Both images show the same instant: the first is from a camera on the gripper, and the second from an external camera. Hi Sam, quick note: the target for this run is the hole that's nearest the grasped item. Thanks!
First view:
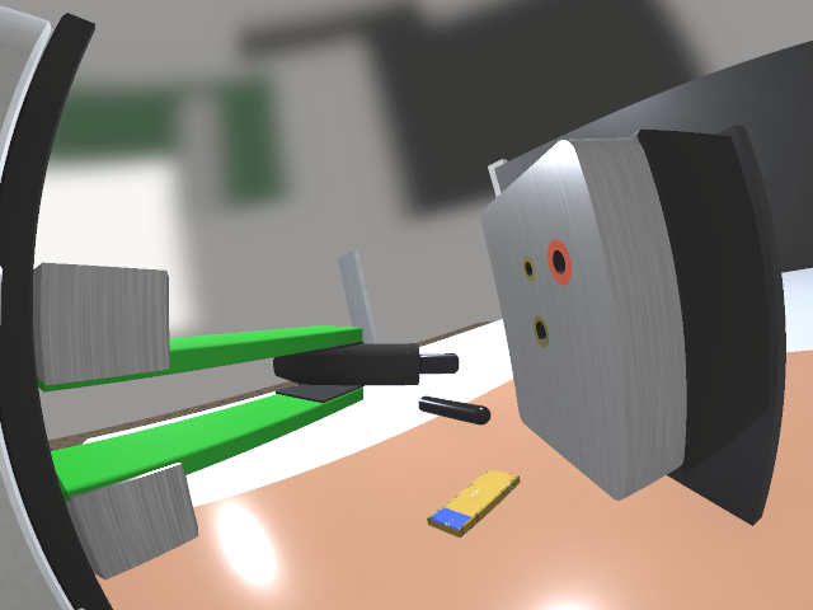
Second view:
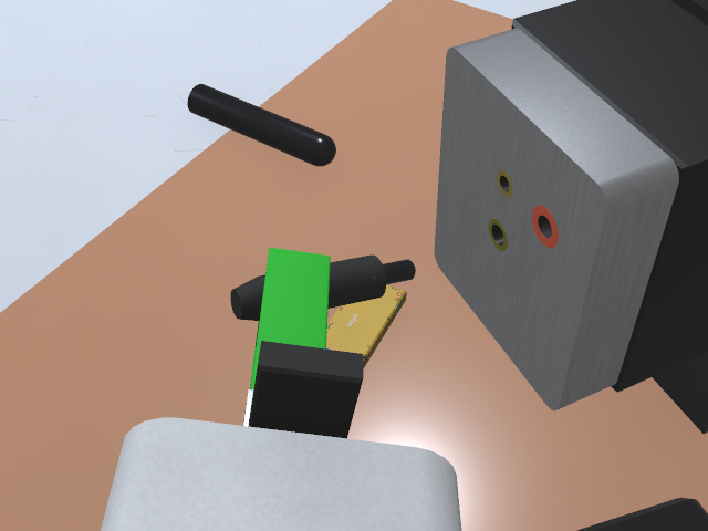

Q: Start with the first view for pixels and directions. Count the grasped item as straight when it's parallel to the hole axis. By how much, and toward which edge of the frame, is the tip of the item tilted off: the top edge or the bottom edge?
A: 12° toward the bottom edge
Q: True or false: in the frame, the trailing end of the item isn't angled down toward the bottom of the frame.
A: True
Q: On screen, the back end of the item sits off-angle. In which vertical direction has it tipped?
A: Up
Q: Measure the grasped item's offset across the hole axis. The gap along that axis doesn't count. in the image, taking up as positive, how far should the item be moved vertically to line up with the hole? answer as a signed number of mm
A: +2.6 mm
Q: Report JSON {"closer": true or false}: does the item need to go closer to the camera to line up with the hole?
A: {"closer": true}
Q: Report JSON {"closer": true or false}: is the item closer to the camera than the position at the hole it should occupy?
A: {"closer": false}
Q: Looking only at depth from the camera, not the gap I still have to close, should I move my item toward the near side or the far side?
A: Toward the near side.
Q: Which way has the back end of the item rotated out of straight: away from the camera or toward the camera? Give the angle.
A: Toward the camera, 3°
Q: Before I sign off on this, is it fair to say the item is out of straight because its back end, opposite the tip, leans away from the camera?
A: No
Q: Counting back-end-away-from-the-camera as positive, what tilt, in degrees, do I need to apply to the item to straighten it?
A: 3 degrees
